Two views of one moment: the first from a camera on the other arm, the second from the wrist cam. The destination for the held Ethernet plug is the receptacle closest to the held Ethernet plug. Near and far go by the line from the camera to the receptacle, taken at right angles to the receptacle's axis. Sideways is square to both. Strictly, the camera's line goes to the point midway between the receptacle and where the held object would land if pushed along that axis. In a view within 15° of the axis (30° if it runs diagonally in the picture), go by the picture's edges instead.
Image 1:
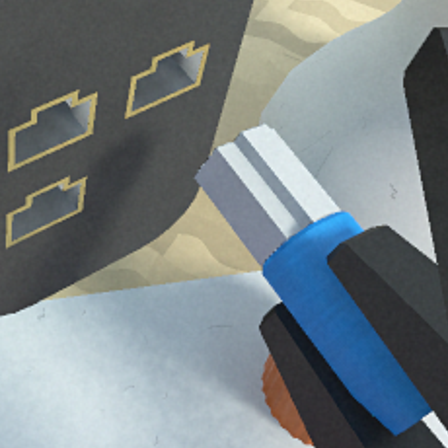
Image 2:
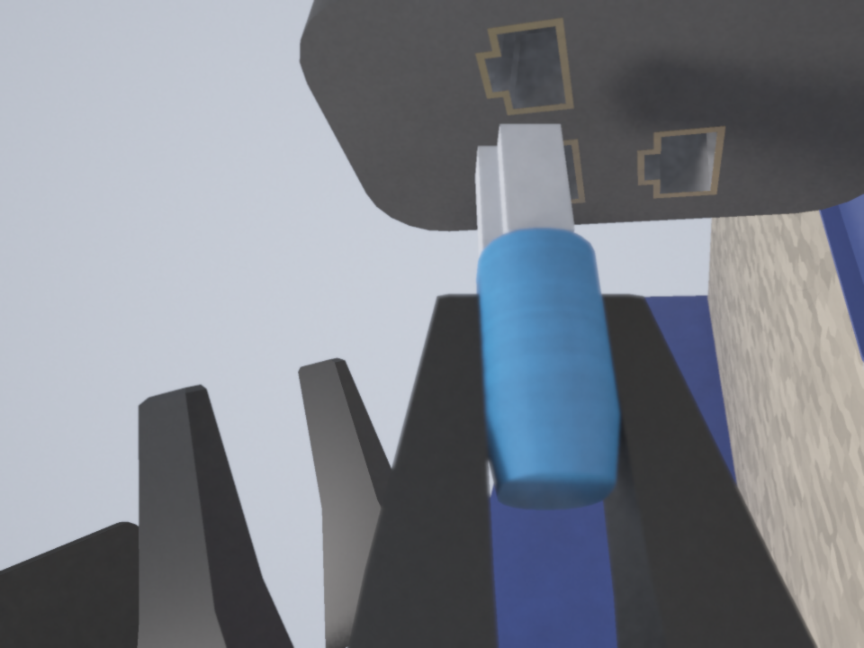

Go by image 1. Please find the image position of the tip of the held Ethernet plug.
(233, 151)
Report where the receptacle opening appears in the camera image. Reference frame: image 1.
(167, 81)
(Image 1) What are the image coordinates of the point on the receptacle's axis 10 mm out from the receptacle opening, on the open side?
(209, 126)
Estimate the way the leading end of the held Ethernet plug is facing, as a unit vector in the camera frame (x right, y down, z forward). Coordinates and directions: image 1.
[-0.51, -0.73, 0.46]
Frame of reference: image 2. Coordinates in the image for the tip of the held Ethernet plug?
(523, 160)
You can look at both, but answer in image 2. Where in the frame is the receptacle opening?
(532, 70)
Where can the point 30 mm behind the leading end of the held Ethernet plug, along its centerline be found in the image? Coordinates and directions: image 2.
(545, 396)
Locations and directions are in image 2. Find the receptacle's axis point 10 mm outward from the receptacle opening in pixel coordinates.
(527, 128)
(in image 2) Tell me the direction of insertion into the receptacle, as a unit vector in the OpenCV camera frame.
[0.14, -0.87, 0.47]
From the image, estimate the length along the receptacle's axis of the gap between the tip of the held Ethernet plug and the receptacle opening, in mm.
15.1 mm
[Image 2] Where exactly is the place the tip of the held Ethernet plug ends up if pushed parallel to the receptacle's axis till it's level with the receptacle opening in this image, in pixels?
(532, 70)
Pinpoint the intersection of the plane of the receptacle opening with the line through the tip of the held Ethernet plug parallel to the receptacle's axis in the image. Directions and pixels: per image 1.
(167, 81)
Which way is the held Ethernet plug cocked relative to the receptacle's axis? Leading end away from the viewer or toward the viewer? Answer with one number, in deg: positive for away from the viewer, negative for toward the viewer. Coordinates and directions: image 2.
2
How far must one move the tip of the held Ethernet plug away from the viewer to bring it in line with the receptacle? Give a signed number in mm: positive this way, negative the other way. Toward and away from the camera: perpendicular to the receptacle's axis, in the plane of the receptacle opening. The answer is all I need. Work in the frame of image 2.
0.0
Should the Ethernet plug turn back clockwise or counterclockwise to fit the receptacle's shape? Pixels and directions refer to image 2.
counterclockwise
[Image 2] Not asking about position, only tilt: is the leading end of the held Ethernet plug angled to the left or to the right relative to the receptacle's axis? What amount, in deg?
Left, 8°
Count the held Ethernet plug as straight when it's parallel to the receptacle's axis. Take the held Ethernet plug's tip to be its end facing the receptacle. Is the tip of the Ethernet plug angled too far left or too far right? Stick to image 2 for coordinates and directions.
Too far left
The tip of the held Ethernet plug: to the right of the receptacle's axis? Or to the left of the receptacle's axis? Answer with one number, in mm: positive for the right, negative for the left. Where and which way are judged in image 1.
0.0
